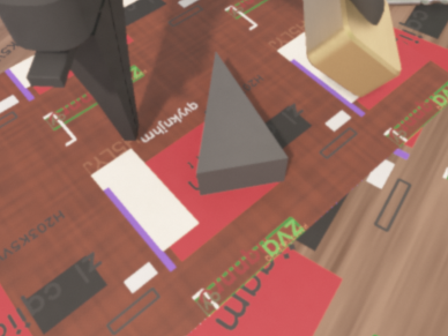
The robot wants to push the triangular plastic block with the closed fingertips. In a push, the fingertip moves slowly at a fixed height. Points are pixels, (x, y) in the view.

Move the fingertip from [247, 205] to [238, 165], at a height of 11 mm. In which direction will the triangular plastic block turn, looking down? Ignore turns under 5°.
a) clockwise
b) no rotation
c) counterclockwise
b
